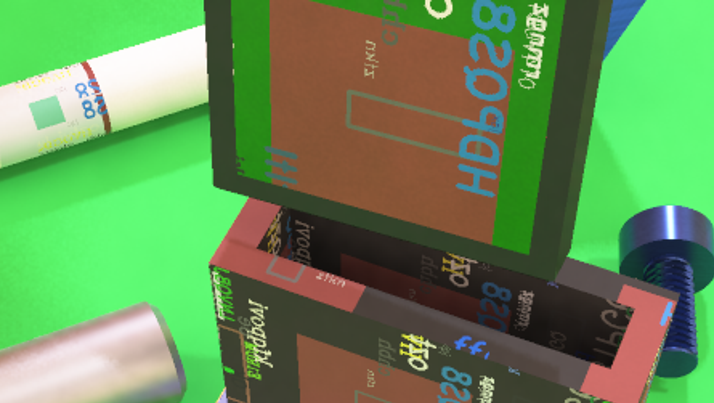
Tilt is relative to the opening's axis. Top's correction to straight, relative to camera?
13.1° toward the camera.
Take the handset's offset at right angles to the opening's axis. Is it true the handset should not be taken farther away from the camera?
Yes
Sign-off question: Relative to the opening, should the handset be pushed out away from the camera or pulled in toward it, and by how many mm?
In toward the camera, 2 mm
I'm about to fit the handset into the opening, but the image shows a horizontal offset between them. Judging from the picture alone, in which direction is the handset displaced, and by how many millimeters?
Left, 10 mm.
